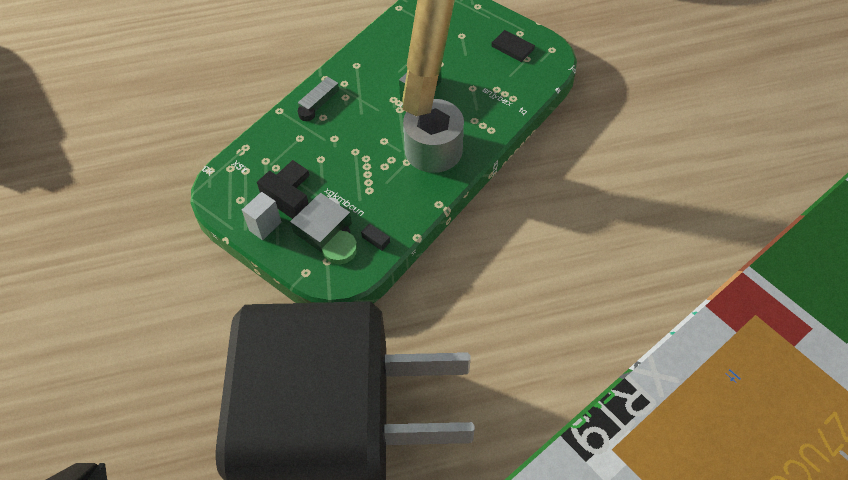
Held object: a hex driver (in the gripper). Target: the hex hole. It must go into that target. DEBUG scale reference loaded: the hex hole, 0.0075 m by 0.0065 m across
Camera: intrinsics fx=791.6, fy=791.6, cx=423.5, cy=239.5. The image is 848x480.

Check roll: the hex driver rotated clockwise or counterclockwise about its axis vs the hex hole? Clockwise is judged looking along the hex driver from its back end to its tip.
Counterclockwise

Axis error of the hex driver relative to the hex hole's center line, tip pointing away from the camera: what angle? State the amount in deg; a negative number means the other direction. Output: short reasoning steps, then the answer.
Tip at (416, 108)
20 mm back along its center line: (431, 23)
If it were straight, that would be at (413, 36)
The difference has a component of 16.0 px away from the camera
At about 3.64 px/mm, that's 16.0 / 3.64 = 4.4 mm
Its back end leans asin(4.4 / 20) = 13° that way, so its tip points towards the camera
Answer: -13

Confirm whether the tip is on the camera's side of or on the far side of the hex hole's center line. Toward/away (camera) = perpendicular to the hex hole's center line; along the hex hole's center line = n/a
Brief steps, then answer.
Tip at (416, 108), hex hole at (433, 121)
Gap along the axis ≈ 0.9 mm
Pushed straight in, it lands at (416, 111)
Its miss has a component of 10.7 px away from the camera
Scale that way ≈ 3.58 px/mm
Offset = 10.7 / 3.58 = 3.0 mm
Answer: Far side

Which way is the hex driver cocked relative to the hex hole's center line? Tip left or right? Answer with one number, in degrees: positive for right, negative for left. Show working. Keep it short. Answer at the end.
Tip at (416, 108)
20 mm back along its center line: (431, 23)
If it were straight, that would be at (413, 36)
The difference has a component of 18.3 px right
At about 5.21 px/mm, that's 18.3 / 5.21 = 3.5 mm
Its back end leans asin(3.5 / 20) = 10° that way, so its tip points left
Answer: -10
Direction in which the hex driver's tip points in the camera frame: [-0.16, 0.71, 0.69]
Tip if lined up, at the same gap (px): (433, 118)
